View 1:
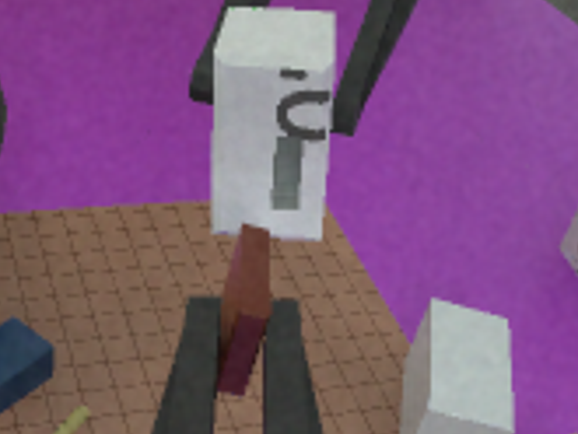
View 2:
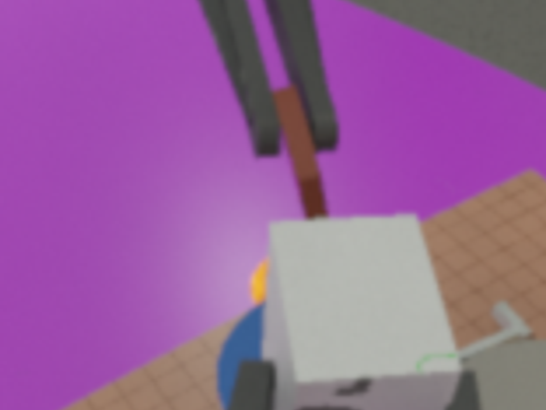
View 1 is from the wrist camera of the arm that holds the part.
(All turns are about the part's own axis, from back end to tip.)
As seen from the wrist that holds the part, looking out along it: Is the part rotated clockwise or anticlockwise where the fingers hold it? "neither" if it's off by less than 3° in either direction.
Clockwise
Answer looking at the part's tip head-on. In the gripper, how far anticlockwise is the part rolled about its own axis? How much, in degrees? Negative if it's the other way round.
12
